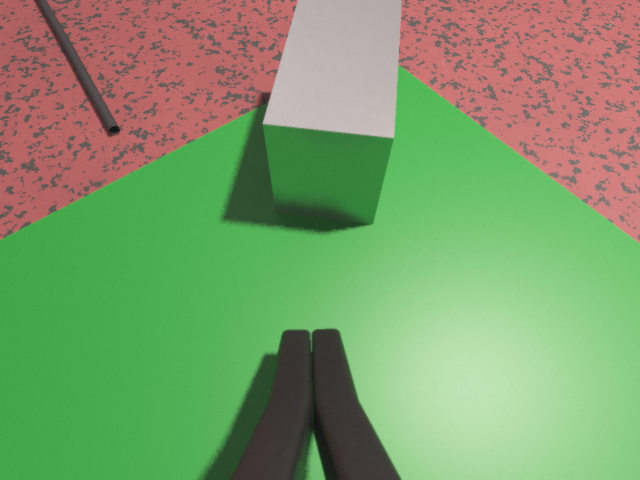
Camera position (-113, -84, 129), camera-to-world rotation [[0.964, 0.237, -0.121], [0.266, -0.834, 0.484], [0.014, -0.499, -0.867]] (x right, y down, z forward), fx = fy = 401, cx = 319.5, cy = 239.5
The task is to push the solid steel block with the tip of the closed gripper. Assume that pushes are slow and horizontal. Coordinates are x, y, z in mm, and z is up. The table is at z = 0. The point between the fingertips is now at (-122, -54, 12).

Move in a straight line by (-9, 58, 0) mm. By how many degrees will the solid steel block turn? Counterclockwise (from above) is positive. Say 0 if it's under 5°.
0

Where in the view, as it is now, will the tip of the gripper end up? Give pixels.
(332, 187)

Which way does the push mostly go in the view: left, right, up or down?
up
